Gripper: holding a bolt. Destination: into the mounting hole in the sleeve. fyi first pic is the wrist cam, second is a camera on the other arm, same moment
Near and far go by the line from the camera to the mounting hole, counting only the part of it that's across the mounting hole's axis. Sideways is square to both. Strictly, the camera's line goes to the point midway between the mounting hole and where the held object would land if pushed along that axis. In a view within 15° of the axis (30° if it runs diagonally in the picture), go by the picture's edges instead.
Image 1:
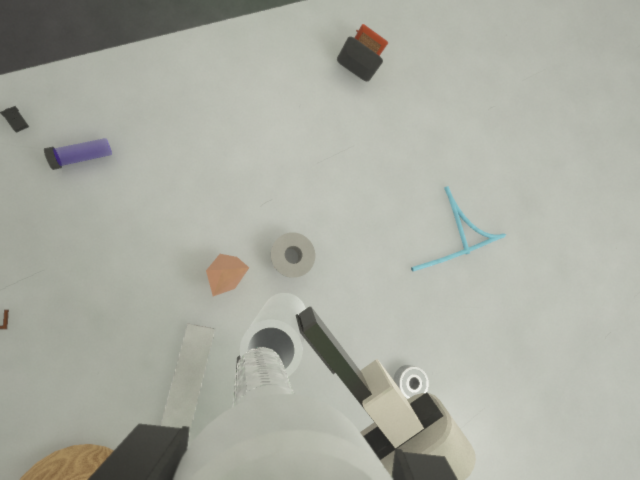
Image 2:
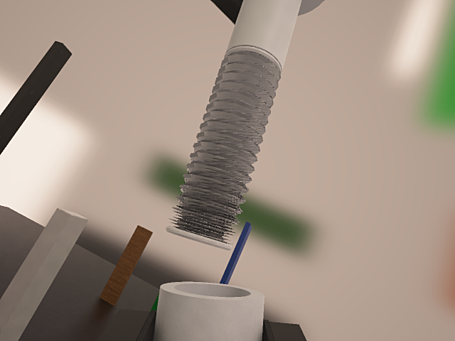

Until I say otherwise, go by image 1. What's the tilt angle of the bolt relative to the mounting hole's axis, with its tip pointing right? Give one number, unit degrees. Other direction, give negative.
-7
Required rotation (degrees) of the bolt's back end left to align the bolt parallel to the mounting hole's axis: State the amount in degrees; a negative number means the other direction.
7
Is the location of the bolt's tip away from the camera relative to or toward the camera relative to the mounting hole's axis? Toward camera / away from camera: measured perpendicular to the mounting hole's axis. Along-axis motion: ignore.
Away
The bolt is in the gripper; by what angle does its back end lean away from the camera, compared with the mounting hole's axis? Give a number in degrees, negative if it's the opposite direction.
-9
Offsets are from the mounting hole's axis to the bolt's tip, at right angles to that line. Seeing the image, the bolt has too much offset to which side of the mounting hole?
The left
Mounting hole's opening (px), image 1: [271, 350]
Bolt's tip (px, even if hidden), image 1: [259, 370]
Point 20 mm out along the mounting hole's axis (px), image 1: [265, 365]
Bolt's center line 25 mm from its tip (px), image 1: [262, 387]
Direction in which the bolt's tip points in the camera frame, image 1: [-0.18, 0.07, 0.98]
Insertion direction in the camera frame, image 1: [-0.01, -0.03, 1.00]
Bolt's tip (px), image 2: [198, 240]
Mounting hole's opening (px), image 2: [212, 289]
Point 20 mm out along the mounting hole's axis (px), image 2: [219, 216]
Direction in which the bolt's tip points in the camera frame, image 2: [-0.28, 0.93, -0.24]
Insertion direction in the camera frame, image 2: [-0.09, 0.96, -0.25]
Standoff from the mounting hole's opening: 12.5 mm
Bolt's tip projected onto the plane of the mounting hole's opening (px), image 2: [192, 288]
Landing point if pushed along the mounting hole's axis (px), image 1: [263, 360]
